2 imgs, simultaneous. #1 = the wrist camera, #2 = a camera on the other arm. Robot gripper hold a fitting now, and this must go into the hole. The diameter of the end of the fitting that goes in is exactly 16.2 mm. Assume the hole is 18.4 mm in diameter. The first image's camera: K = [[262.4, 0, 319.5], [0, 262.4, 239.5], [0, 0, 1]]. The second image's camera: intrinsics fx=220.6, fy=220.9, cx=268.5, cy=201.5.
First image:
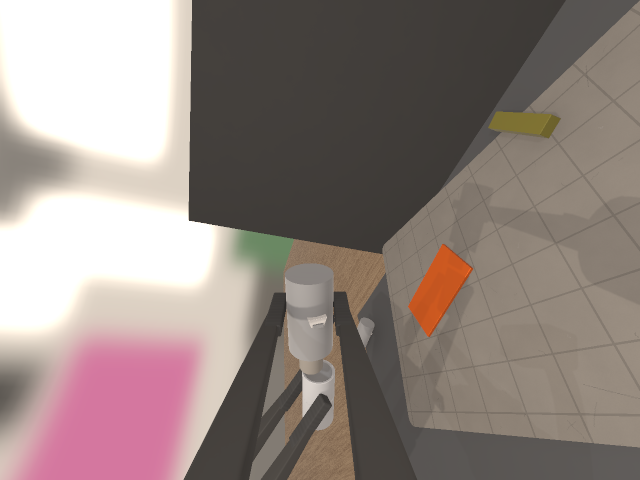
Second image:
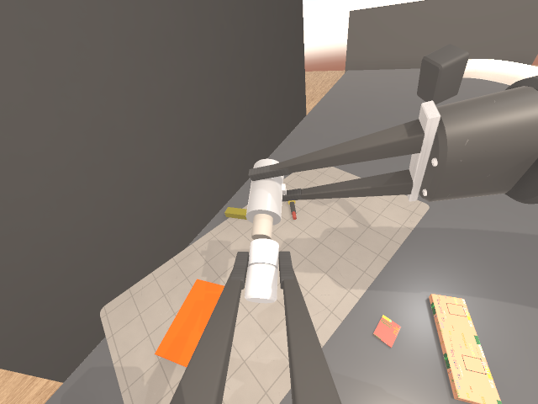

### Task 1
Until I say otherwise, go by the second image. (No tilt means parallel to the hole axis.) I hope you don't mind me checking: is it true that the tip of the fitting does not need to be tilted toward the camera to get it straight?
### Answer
No
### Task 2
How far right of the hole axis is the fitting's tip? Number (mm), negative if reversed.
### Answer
-3
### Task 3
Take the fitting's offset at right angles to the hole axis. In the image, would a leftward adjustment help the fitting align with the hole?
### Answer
No
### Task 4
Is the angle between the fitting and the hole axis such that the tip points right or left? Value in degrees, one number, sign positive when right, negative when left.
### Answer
-1.1
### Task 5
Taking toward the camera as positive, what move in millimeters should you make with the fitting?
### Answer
-4 mm
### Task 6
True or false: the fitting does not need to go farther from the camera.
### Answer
False
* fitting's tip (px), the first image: (311, 365)
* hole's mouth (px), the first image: (318, 370)
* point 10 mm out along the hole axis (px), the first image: (318, 358)
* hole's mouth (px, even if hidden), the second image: (264, 244)
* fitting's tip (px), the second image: (261, 238)
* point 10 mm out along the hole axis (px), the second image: (265, 232)
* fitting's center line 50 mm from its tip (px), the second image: (266, 186)
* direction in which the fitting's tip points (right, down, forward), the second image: [-0.08, 0.85, -0.52]
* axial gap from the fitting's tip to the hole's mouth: 3 mm
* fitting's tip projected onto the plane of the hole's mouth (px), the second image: (260, 241)
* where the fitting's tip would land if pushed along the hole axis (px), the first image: (311, 369)
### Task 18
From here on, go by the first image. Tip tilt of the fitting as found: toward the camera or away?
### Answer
As found, the tip is tilted 1.8° away from the camera.
